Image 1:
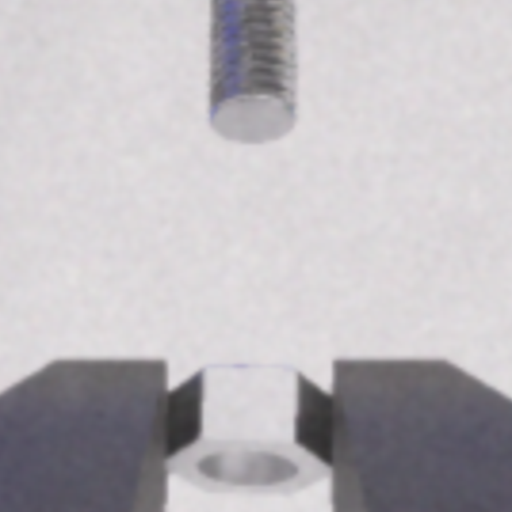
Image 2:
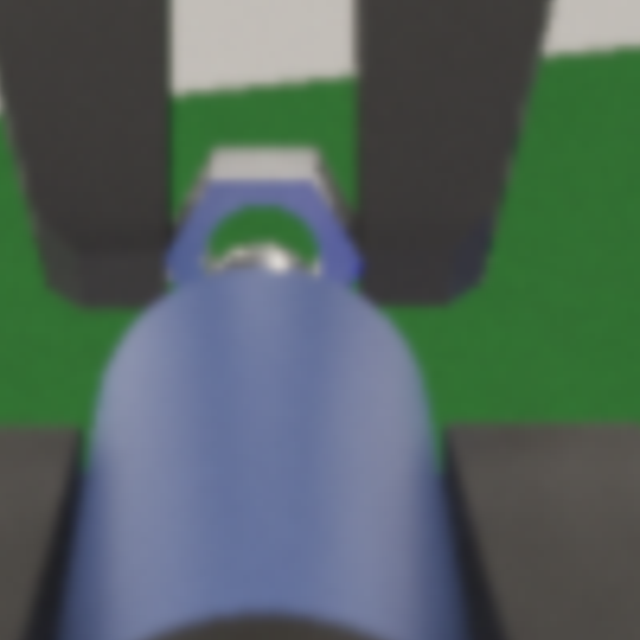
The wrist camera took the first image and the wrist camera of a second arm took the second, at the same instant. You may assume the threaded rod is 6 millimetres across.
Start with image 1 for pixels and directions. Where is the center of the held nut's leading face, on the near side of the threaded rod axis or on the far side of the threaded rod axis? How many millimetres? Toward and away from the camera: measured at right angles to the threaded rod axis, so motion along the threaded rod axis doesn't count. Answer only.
Far side, 2.7 mm
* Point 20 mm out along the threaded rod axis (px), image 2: (261,203)
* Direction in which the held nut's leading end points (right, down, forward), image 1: [0.06, -0.93, 0.35]
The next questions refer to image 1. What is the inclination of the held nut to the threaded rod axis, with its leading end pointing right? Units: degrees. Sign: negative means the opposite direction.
2.4
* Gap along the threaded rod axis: 18.2 mm
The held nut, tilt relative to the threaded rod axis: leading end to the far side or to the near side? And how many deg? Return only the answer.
Far side, 1.4°
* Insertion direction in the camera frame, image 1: [0.02, -0.94, 0.33]
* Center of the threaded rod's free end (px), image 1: (252,123)
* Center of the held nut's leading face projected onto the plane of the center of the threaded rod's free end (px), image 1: (252,143)
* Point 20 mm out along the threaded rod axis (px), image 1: (251,404)
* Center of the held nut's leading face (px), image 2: (262,261)
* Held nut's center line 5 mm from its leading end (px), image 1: (247,467)
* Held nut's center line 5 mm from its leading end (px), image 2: (265,235)
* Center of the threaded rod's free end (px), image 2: (261,305)
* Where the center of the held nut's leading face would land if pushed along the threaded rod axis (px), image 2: (262,360)
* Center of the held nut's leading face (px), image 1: (251,394)
